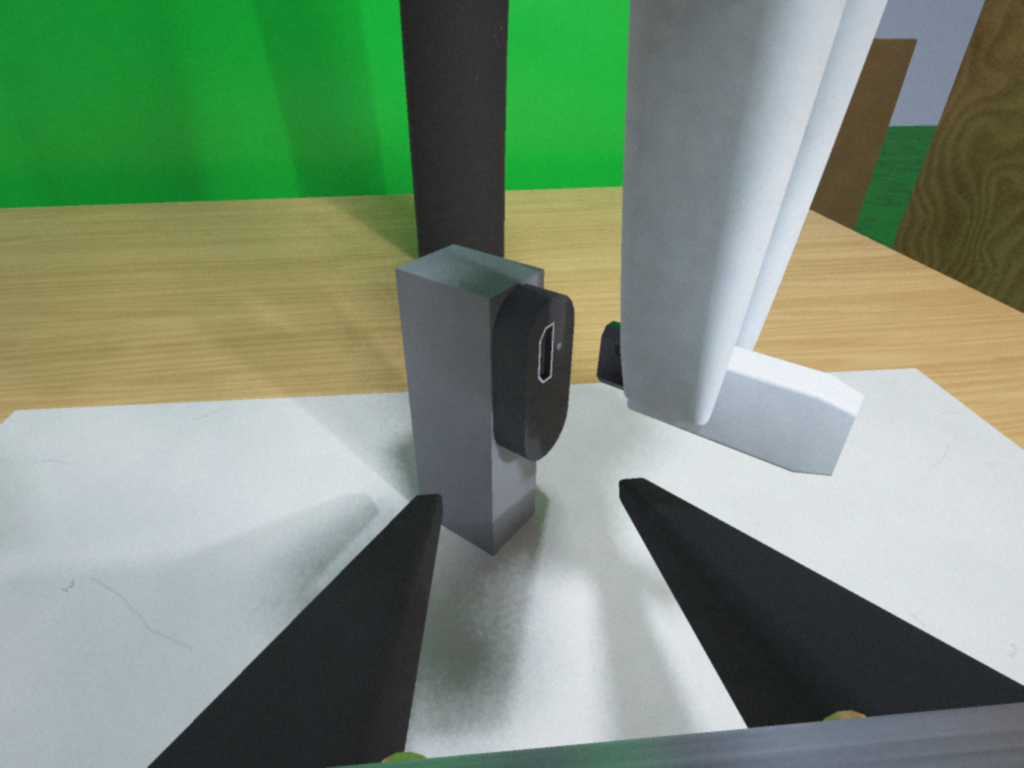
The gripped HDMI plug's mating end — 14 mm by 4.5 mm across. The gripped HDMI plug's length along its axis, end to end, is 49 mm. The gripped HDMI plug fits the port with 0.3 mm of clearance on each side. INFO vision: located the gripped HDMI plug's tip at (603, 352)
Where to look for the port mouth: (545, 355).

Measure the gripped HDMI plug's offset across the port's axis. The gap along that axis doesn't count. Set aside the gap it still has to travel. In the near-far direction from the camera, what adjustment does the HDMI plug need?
Move it farther from the camera.
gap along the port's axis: 17 mm
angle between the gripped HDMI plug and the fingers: 90°
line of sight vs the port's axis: 62°
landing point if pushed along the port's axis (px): (538, 330)

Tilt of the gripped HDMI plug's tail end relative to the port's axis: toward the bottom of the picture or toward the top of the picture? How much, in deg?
0°

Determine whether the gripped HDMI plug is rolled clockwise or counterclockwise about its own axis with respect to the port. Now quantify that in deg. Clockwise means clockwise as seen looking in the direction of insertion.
2° clockwise
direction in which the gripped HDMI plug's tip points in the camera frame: [-0.80, -0.33, 0.50]
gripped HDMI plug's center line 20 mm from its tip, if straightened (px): (691, 383)
